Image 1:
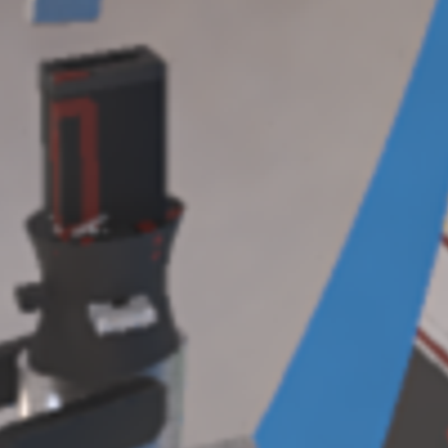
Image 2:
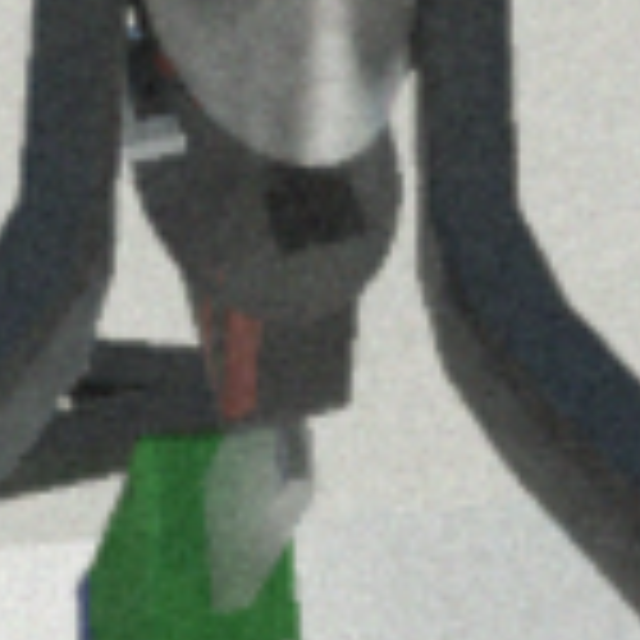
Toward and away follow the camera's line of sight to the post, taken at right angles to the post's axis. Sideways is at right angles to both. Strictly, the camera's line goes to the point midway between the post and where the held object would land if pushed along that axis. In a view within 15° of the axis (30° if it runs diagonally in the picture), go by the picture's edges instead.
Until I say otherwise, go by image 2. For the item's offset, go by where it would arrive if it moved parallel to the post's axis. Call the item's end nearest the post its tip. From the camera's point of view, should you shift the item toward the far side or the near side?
The near side

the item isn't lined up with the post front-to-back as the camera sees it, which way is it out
back, away from the camera

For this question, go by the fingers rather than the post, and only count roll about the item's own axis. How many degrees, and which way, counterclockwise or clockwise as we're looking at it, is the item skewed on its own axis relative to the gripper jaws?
16 degrees counterclockwise

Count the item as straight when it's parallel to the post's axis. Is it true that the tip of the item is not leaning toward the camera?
No

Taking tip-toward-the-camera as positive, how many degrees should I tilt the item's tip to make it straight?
-3 degrees

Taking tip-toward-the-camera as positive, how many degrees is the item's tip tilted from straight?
3 degrees

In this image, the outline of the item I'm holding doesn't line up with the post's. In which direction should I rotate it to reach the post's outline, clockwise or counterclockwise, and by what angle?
Clockwise, 9°.

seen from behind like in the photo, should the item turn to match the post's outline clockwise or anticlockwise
clockwise

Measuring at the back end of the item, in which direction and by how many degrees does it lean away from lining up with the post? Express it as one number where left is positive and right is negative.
+10°

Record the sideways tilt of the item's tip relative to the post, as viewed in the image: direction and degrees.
Right, 10°

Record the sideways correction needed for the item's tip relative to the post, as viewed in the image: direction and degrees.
Left, 10°

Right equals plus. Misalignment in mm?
-3.9 mm
